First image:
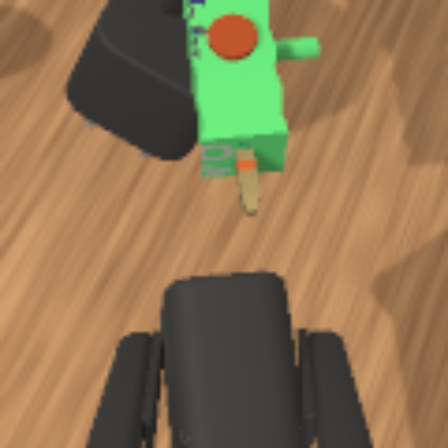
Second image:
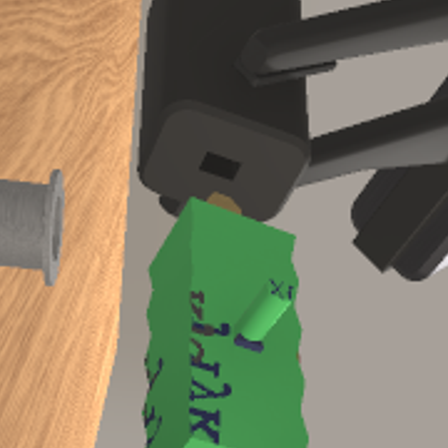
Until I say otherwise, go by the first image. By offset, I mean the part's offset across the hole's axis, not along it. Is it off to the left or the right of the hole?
right
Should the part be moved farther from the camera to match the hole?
No
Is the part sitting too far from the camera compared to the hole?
Yes
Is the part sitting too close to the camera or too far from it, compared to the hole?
Too far
